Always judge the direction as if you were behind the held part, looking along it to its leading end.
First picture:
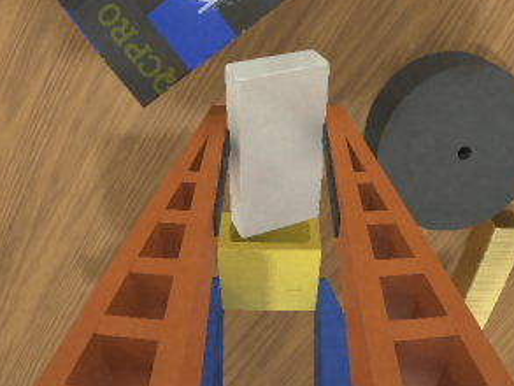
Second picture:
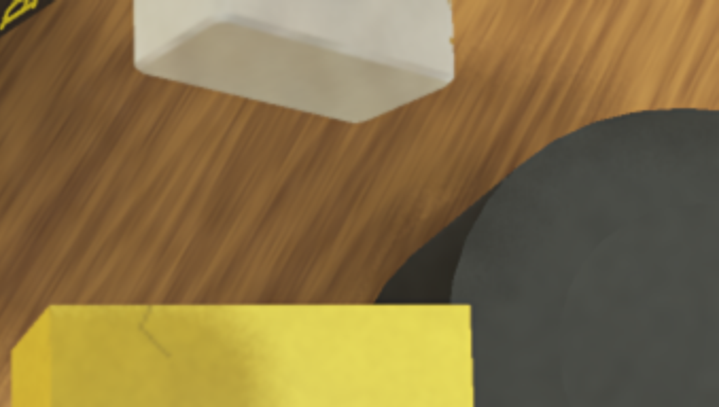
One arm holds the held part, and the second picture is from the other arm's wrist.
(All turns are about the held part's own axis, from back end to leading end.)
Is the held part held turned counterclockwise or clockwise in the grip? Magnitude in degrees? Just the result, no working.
25° counterclockwise
